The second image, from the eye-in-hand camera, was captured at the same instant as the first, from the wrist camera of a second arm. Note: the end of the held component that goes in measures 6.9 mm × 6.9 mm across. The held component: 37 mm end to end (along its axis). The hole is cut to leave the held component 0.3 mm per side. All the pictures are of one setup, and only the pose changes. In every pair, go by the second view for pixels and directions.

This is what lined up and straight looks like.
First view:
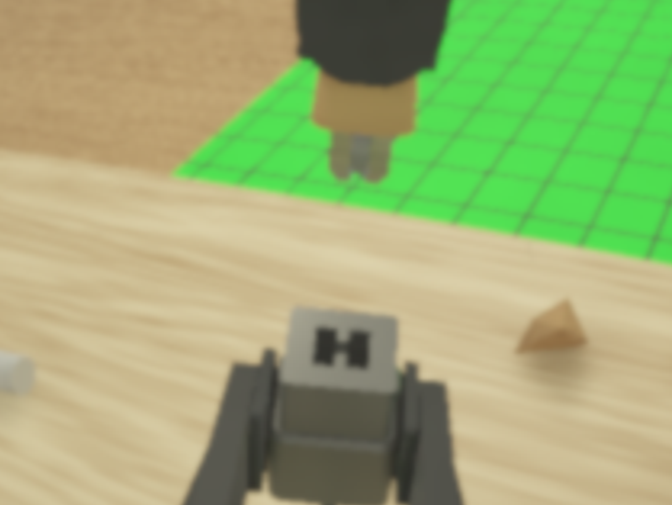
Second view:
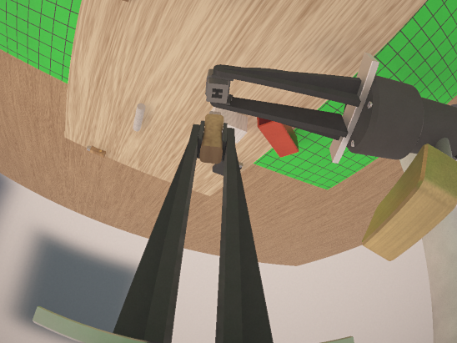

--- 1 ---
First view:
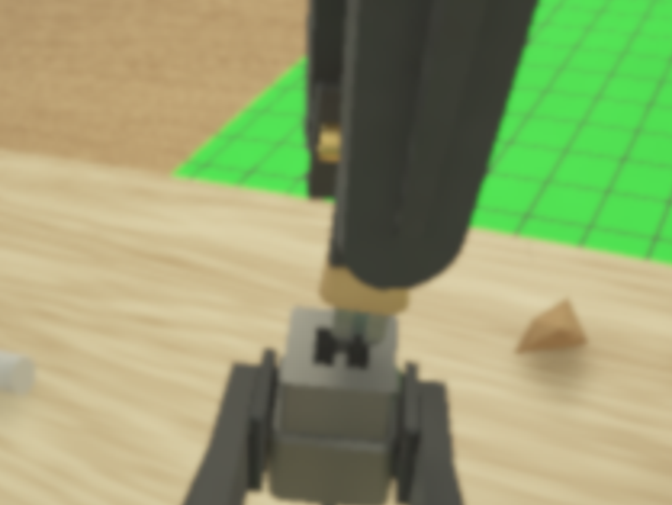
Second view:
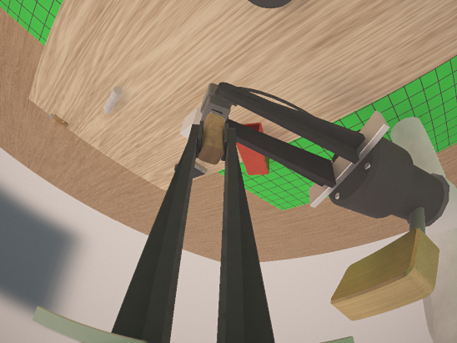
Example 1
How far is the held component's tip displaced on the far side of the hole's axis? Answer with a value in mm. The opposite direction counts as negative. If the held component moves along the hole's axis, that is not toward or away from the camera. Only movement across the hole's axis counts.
-2.2
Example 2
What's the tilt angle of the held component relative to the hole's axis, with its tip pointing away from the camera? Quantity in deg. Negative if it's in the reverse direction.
+2
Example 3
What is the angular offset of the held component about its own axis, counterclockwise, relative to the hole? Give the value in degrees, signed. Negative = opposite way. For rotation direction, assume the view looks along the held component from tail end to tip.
-2

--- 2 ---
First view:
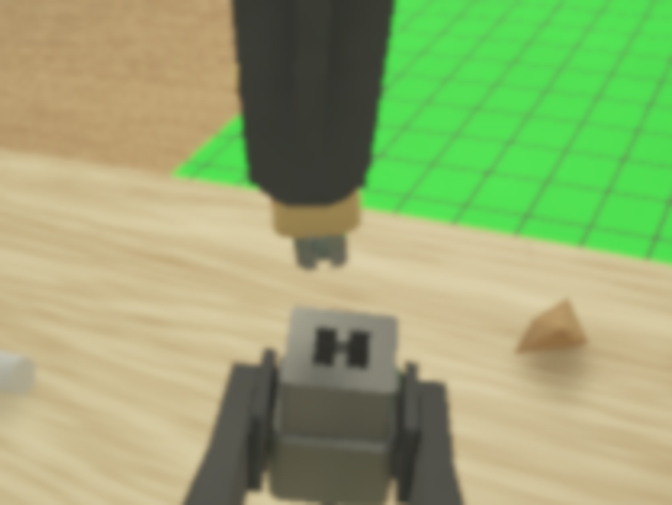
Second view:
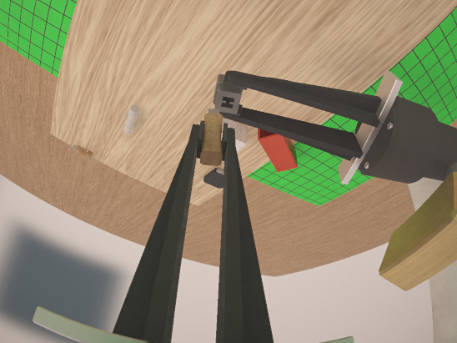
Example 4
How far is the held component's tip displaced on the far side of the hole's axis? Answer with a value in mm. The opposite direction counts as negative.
+2.4
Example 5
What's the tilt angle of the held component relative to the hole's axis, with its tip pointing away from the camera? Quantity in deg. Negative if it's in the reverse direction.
-9
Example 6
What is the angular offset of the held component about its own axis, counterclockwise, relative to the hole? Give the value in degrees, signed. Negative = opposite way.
+5

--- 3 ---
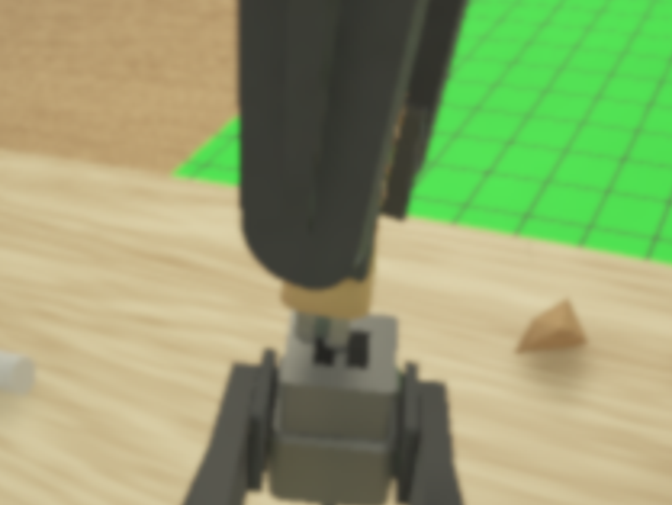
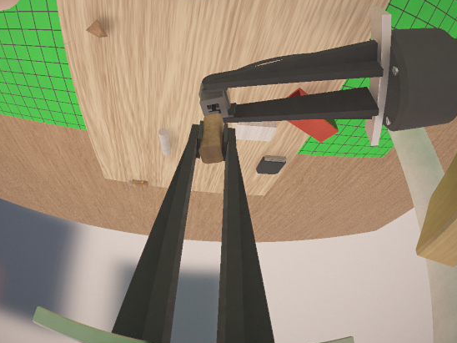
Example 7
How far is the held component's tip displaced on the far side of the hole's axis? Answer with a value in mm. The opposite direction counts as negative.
+2.7
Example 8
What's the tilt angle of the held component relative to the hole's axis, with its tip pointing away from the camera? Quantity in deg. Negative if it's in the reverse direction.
+2
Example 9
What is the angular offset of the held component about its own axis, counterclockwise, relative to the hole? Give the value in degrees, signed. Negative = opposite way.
-3
